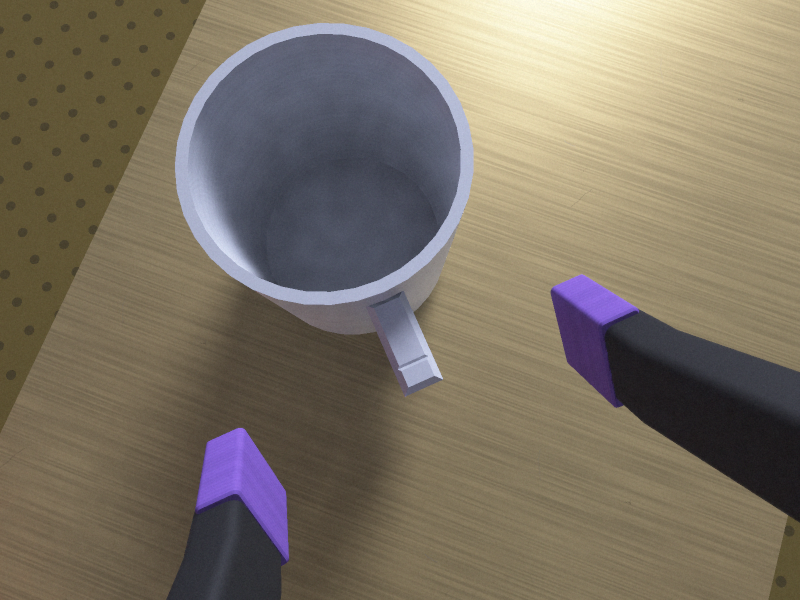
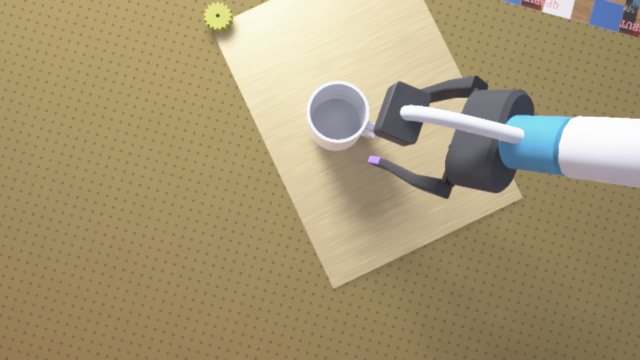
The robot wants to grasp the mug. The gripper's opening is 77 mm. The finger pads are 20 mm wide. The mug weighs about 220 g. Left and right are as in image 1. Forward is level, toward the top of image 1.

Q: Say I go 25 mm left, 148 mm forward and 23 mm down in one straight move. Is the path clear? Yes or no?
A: No
